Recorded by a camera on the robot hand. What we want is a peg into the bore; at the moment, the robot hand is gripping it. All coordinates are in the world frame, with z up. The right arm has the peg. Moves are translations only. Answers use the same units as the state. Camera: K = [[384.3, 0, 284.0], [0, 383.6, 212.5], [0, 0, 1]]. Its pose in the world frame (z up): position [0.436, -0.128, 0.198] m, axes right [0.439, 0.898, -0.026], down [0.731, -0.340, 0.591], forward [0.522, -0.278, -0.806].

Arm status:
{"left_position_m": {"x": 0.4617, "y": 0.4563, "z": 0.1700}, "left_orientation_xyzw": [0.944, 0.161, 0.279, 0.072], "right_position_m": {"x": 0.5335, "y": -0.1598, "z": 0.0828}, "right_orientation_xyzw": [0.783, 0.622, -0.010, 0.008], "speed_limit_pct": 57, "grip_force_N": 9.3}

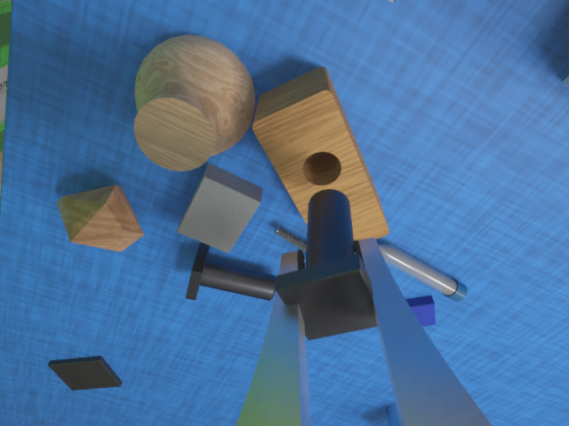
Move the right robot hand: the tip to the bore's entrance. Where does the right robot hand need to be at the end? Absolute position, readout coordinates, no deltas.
{"x": 0.5294, "y": -0.1601, "z": 0.0573}
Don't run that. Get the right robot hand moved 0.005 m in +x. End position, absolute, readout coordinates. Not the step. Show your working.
Now at {"x": 0.5335, "y": -0.1598, "z": 0.0828}
Move by {"x": 0.0050, "y": 0.0000, "z": 0.0000}
x: 0.5335 + 0.0050 = 0.5385
y: -0.1598 + 0.0000 = -0.1598
z: 0.0828 + 0.0000 = 0.0828
Answer: {"x": 0.5385, "y": -0.1598, "z": 0.0828}
